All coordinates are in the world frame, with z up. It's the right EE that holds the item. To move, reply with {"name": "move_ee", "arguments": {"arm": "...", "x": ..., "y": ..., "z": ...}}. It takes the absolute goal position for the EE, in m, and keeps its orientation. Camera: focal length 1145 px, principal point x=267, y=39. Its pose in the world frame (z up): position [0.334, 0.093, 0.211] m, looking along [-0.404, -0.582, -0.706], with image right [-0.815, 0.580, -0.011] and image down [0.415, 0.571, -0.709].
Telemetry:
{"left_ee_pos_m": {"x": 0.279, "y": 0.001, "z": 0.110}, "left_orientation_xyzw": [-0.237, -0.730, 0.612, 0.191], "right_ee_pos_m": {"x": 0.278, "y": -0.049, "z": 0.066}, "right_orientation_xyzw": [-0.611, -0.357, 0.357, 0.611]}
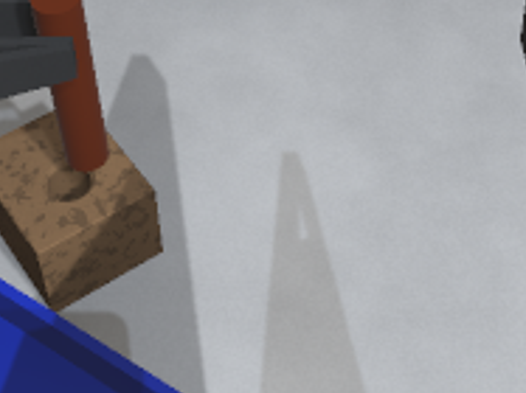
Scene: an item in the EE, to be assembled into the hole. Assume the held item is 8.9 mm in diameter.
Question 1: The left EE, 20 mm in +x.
{"name": "move_ee", "arguments": {"arm": "left", "x": 0.299, "y": 0.001, "z": 0.110}}
